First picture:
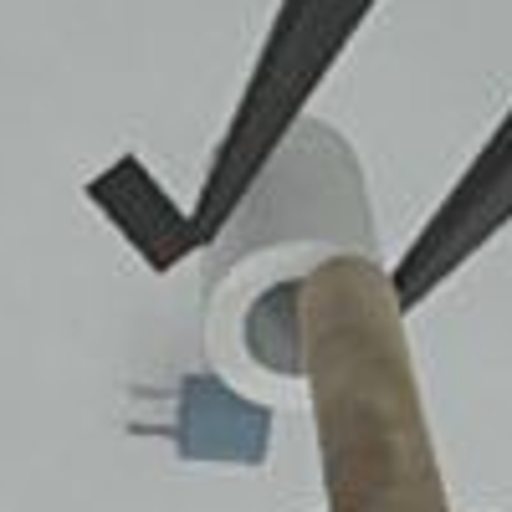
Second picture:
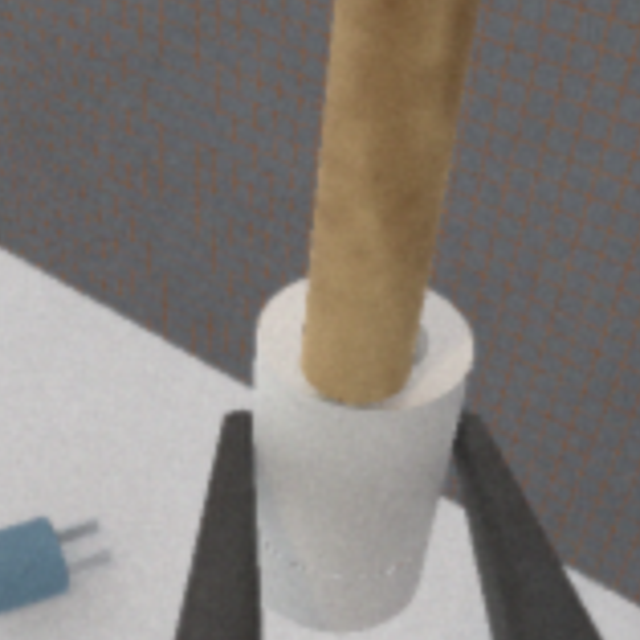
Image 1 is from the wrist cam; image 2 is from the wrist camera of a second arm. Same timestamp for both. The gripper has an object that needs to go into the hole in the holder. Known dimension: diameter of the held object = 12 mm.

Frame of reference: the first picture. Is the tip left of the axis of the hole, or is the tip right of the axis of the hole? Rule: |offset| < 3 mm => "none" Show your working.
Tip at [344, 292], hole at [299, 328]
Gap along the axis ≈ 0.3 mm
Pushed straight in, it lands at [343, 291]
Its miss has a component of 49.7 px right
Scale that way ≈ 8.02 px/mm
Offset = 49.7 / 8.02 = 6.2 mm
Final answer: right
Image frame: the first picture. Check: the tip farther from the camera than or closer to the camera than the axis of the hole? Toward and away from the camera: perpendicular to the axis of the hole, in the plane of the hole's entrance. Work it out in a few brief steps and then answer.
The first picture: tip at [344, 292], hole at [299, 328]
The second picture: tip at [353, 376], hole at [365, 336]
Let g be the gap along the axis, d the offset away from the first picture's camera, and s the offset to the right in the first picture
s ≈ 6.2 mm
In the first picture it looks -3.5 mm out along the axis: 0.51 g + 0.86 d - 0.03 s = -3.5
In the second picture it looks -4.4 mm out along the axis: 0.78 g + 0.39 d - 0.5 s = -4.4
Solving: g = 0.4 mm, d = -4.1 mm
Final answer: closer
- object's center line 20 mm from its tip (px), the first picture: [361, 379]
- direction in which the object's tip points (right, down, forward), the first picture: [0.00, -0.64, 0.77]
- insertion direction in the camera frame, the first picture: [0.00, -0.64, 0.77]
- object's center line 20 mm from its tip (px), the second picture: [375, 221]
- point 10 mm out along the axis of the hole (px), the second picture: [375, 264]
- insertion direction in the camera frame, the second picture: [-0.02, 0.70, 0.71]
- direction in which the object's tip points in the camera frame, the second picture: [-0.02, 0.70, 0.71]
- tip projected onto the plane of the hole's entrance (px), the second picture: [353, 378]
